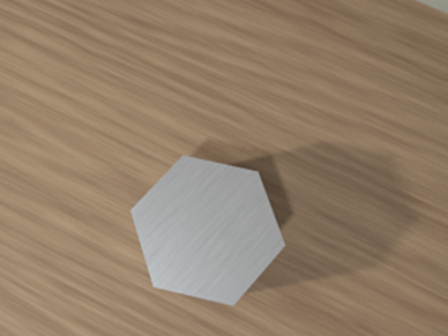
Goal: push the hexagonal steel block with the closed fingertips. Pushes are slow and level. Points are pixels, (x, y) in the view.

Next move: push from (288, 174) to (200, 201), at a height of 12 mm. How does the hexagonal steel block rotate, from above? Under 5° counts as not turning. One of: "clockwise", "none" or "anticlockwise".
anticlockwise
